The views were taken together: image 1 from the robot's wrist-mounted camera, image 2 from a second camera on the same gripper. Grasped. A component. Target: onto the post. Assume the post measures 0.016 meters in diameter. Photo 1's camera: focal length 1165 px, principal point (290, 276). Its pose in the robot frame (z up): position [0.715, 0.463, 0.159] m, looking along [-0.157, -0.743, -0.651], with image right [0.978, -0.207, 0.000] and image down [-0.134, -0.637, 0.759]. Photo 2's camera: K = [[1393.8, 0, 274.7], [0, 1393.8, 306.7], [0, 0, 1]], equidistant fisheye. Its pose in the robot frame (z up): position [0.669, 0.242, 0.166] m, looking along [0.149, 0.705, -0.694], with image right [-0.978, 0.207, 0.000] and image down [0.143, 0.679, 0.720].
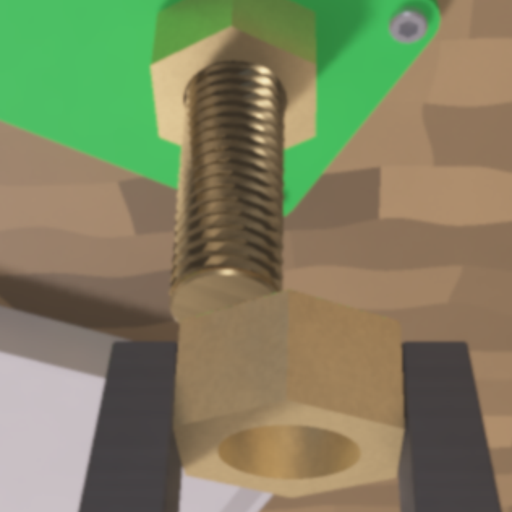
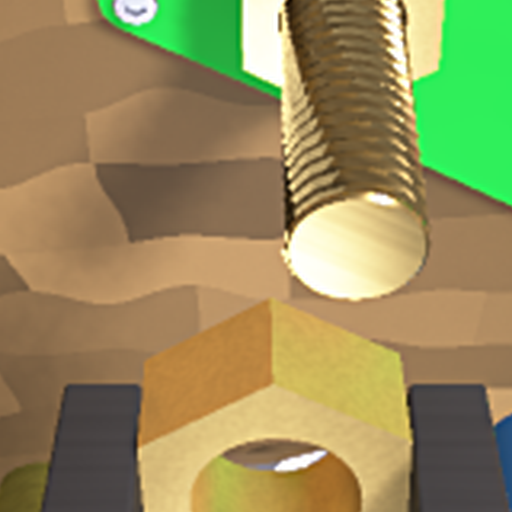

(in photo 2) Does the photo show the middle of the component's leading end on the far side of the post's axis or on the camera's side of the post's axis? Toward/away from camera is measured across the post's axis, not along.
far side
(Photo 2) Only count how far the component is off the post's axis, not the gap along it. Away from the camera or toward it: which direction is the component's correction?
Toward the camera.
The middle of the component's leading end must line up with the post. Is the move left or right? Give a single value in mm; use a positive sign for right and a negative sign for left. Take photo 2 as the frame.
9
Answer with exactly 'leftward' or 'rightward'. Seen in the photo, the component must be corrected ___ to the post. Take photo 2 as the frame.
rightward
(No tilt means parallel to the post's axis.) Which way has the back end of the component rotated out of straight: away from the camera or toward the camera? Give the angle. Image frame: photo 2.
Toward the camera, 10°
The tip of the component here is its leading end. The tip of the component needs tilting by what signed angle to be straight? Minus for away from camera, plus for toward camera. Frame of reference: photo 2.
+10°
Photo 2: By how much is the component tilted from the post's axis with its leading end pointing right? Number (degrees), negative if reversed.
-1
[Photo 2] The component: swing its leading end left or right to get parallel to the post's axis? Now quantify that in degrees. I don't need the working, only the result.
right, 1°
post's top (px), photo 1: (225, 309)
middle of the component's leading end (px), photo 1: (291, 348)
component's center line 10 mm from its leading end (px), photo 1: (289, 424)
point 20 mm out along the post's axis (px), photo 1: (220, 434)
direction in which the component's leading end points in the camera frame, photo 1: [0.02, -0.86, 0.51]
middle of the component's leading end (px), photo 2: (273, 411)
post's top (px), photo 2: (357, 250)
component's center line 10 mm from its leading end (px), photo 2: (275, 477)
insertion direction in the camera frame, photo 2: [0.00, -0.72, 0.69]
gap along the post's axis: 14 mm
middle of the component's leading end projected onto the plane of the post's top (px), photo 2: (273, 314)
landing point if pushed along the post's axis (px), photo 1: (291, 261)
